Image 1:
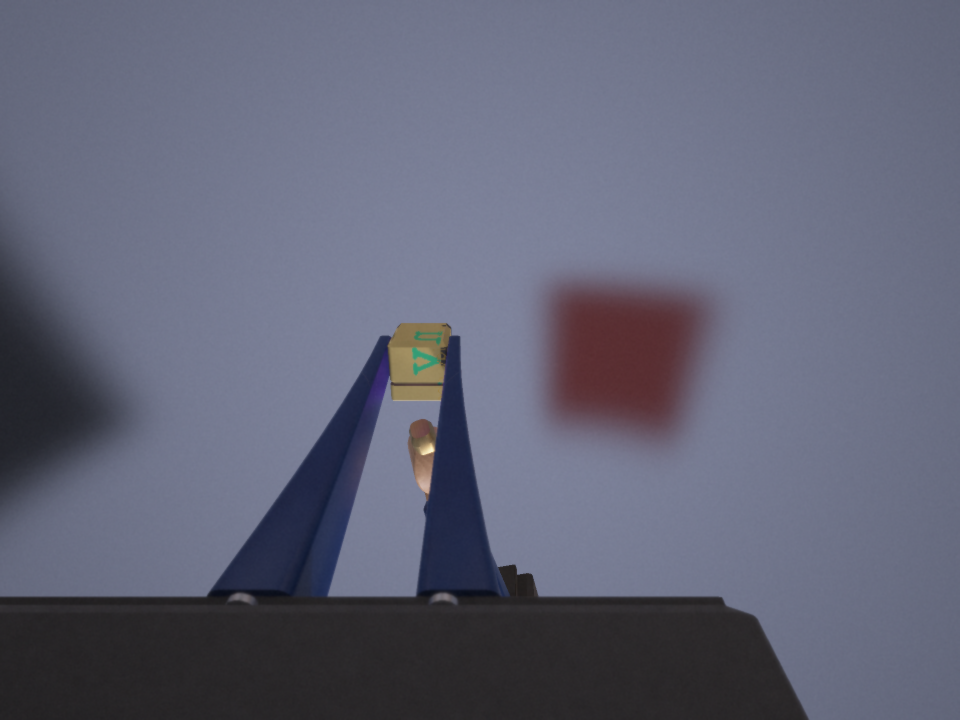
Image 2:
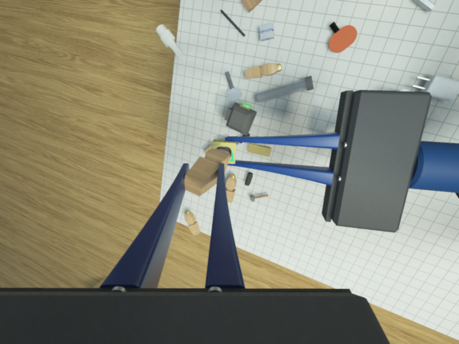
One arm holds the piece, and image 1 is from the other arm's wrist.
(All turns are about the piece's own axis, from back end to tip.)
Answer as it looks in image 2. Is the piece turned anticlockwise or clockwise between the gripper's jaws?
clockwise
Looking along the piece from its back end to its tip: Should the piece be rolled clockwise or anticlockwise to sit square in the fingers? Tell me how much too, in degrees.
anticlockwise, 16°
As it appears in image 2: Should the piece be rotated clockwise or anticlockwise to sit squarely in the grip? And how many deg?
anticlockwise, 16°
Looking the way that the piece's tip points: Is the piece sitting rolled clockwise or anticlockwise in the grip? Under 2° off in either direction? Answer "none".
clockwise
